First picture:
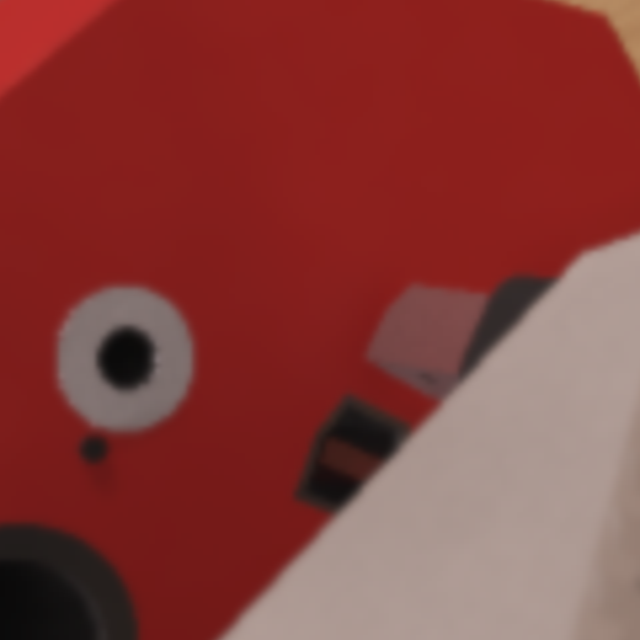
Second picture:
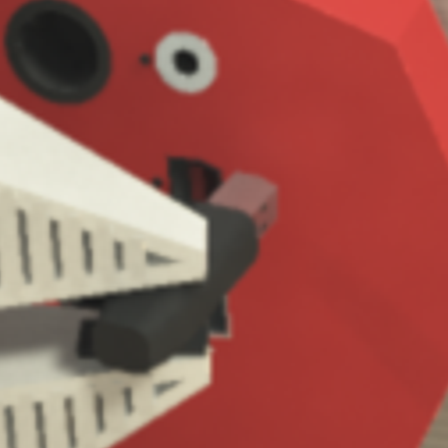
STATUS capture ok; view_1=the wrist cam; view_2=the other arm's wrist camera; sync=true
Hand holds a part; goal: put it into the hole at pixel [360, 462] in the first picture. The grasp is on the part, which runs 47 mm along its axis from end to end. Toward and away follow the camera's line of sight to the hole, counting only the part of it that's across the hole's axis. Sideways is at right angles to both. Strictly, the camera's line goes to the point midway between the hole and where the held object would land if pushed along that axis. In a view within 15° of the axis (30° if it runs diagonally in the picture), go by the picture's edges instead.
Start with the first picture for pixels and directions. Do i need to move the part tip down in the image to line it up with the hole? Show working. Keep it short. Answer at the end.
Leading end at [415, 338], hole at [360, 462]
Gap along the axis ≈ 1.6 mm
Pushed straight in, it lands at [402, 338]
Its miss has a component of 126.1 px up in the image
Scale that way ≈ 12.04 px/mm
Offset = 126.1 / 12.04 = 10.5 mm
Answer: yes
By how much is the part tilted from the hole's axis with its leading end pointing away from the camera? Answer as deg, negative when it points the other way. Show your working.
If it were straight, the part would be seen about 41° from end-on
It's seen about 40° from end-on
Its tail end leans 41 - 40 = 1° towards the camera, so its leading end points away from the camera
Answer: 1
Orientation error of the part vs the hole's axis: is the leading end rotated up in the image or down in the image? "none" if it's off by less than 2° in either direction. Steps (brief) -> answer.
Leading end at [415, 338]
10 mm back along its center line: [497, 351]
If it were straight, that would be at [501, 340]
The difference has a component of 12.0 px down in the image
At about 12.49 px/mm, that's 12.0 / 12.49 = 1.0 mm
Its tail end leans asin(1.0 / 10) = 6° that way, so its leading end points up in the image
Answer: up
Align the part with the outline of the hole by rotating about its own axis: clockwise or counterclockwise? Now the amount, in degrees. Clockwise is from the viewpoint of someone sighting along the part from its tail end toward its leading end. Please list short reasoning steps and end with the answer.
Across its leading end, its midline runs from [397, 378] to [433, 300]
Matched to the hole, that would run from [399, 378] to [432, 299]
So it's rolled about 2° clockwise
Answer: counterclockwise, 2°
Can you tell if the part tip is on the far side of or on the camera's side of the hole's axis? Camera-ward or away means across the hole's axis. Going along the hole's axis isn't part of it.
far side
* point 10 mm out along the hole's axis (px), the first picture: [445, 469]
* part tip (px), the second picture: [257, 197]
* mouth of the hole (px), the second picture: [196, 186]
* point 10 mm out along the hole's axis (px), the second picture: [174, 215]
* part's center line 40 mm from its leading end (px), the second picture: [142, 324]
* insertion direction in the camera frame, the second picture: [0.34, -0.44, 0.83]
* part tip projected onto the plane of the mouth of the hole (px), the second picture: [260, 192]
